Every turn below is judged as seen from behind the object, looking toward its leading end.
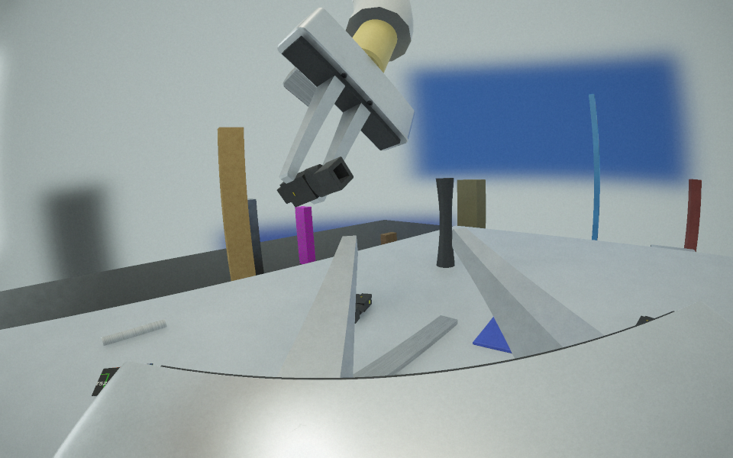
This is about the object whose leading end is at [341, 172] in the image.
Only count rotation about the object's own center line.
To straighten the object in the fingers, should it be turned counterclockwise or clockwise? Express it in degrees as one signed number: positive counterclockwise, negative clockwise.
-21
